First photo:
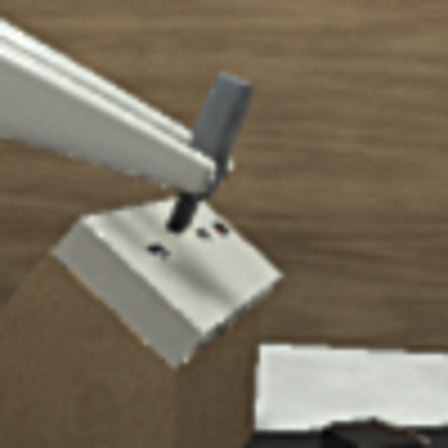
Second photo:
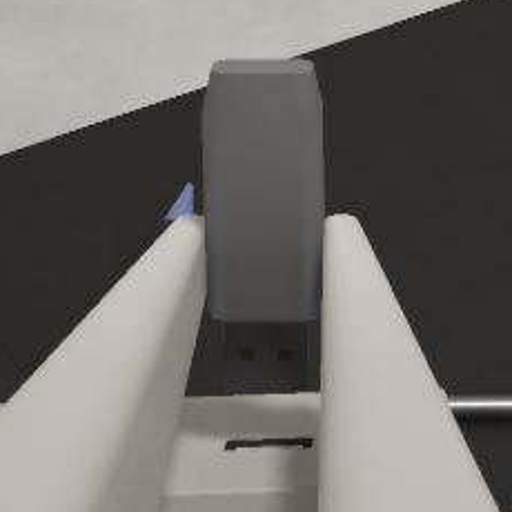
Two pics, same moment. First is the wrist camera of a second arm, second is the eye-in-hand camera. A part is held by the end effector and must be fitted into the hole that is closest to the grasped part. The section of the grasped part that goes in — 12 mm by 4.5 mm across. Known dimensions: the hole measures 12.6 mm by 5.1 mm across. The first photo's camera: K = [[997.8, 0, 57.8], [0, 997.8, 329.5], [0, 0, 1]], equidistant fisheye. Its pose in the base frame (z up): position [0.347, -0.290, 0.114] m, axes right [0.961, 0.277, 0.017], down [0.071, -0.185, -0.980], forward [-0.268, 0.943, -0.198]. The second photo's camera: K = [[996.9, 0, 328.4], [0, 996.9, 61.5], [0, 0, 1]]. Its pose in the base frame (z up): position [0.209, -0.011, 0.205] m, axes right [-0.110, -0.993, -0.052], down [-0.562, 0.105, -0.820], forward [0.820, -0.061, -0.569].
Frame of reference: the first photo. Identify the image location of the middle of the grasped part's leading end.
(176, 229)
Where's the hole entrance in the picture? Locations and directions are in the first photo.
(158, 250)
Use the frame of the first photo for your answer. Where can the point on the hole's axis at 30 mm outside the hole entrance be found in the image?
(224, 173)
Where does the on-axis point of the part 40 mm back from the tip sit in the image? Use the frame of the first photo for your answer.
(229, 101)
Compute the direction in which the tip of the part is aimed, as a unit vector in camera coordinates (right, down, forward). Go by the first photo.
[-0.34, 0.87, 0.36]
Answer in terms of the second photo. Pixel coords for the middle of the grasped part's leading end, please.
(267, 383)
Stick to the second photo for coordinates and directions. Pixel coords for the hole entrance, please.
(268, 444)
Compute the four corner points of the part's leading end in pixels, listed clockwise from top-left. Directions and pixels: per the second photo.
(226, 374), (309, 374), (309, 391), (223, 391)
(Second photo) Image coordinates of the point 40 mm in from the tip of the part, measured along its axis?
(263, 113)
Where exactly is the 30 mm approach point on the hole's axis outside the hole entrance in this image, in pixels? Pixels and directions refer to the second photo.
(260, 231)
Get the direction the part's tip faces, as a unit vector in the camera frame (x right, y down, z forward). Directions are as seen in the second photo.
[0.00, 0.97, 0.23]
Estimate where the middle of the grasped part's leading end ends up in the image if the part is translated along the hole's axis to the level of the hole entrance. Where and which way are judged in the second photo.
(269, 444)
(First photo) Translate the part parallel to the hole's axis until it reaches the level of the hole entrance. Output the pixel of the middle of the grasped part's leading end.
(158, 251)
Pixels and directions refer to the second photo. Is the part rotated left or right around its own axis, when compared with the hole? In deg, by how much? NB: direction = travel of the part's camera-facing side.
Right, 1.4 deg
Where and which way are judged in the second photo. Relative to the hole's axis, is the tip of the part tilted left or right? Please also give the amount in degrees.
Left, 1.1 deg
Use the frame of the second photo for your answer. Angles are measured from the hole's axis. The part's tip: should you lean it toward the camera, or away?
toward
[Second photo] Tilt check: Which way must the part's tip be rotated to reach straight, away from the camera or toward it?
The tip must be rotated 17.6° toward the camera.
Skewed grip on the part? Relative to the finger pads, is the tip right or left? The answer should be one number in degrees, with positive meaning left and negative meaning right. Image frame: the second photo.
0.0
